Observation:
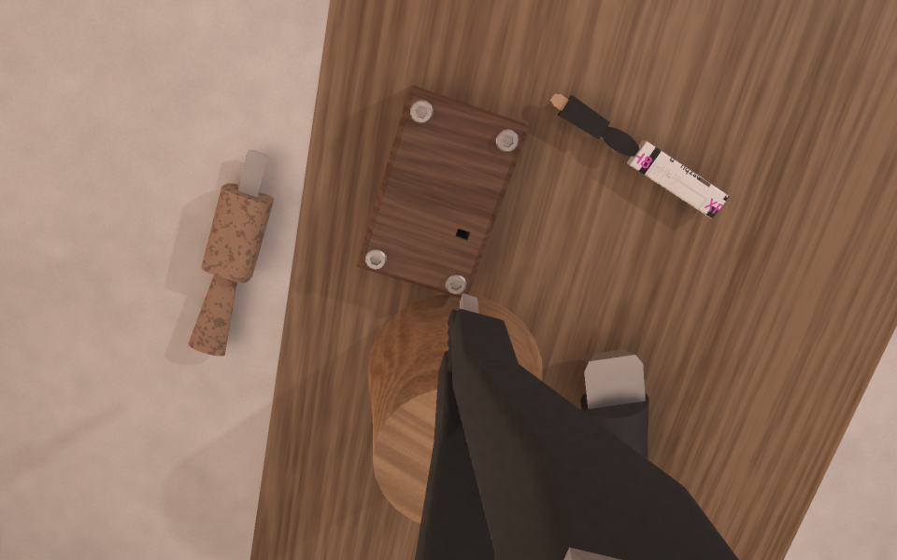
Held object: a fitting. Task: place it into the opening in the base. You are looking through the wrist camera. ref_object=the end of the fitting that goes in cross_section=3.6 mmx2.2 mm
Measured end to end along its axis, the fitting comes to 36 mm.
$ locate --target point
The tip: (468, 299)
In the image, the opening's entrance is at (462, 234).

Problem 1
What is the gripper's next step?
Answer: It's lined up and straight, so slide it straight in.
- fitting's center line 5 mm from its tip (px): (469, 307)
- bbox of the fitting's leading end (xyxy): [459, 292, 477, 305]
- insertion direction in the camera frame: [0.00, -0.33, 0.95]
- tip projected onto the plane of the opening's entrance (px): (462, 234)
